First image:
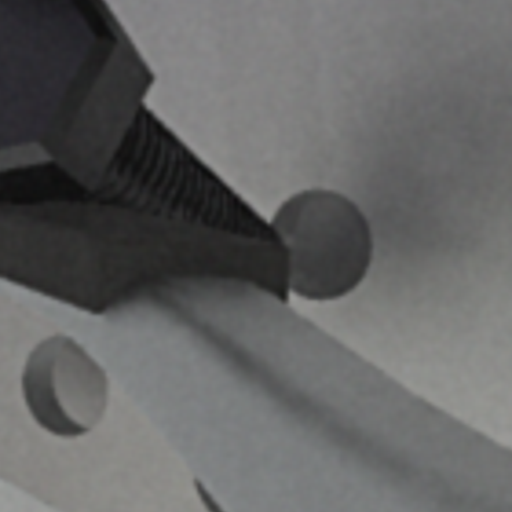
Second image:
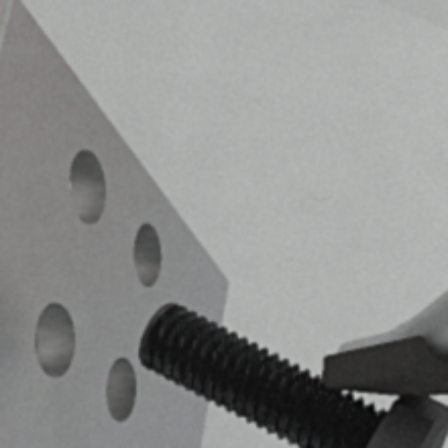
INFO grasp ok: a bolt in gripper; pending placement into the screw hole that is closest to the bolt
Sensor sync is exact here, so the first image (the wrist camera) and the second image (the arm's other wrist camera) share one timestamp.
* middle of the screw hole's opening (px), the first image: (318, 244)
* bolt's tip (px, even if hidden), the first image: (233, 268)
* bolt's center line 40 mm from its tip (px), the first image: (42, 104)
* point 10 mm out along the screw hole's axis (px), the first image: (280, 248)
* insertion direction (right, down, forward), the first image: [0.59, 0.03, 0.81]
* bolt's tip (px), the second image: (158, 334)
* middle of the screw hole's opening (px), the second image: (55, 340)
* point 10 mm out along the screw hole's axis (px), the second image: (110, 343)
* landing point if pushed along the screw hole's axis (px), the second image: (61, 329)
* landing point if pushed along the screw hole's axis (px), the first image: (304, 261)
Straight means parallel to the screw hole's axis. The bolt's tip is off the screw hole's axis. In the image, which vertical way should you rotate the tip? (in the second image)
Down
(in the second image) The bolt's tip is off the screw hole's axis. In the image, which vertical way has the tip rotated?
Up
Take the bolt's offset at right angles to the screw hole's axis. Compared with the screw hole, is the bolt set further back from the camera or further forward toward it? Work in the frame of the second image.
Further back
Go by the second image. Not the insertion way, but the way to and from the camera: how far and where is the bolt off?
2 mm too far from the camera
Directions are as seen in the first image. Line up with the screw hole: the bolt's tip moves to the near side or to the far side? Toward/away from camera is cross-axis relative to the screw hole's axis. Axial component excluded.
near side
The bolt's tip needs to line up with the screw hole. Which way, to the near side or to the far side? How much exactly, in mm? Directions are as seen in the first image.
near side, 2 mm
